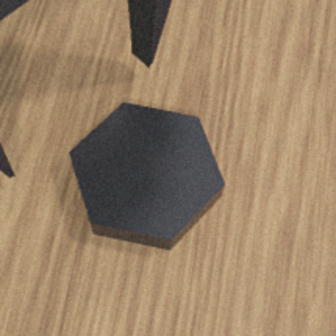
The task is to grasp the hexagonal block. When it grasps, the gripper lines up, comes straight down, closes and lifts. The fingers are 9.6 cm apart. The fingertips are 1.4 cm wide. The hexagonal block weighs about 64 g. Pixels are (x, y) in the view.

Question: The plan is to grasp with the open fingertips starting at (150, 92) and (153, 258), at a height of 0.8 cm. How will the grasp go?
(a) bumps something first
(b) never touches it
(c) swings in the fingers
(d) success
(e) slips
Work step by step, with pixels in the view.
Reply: Way in: clear.
The fingers overlap it by 0.9 cm from their tips.
Width at the pads: 7.5 cm
Once gripped, the pads press on it about 10° from head-on.
Weight: about 64 g
Center of mass: (146, 174), 0.3 cm horizontally from the middle of where it's gripped
The pads can hold that.
Answer: d
